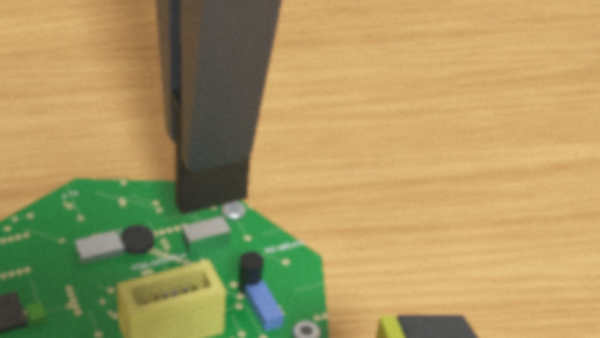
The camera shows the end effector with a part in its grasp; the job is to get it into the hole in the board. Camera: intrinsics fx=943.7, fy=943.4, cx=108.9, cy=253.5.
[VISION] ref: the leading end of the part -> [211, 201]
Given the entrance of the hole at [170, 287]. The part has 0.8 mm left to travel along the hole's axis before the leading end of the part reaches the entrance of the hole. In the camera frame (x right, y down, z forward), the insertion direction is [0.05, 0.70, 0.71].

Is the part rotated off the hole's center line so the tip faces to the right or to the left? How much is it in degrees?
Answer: 0°
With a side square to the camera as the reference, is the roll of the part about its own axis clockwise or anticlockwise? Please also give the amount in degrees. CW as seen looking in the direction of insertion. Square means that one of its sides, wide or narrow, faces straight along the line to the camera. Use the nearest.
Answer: Anticlockwise, 23°
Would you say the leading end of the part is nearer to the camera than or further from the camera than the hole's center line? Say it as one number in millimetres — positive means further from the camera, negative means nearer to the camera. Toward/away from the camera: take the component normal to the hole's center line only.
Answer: 24.1
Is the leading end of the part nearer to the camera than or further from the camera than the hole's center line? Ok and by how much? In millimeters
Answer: Further, 24.1 mm
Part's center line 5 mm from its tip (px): [211, 183]
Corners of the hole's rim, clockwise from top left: [128, 288], [203, 268], [212, 286], [136, 306]
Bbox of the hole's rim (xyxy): [128, 268, 212, 306]
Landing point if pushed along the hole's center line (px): [211, 204]
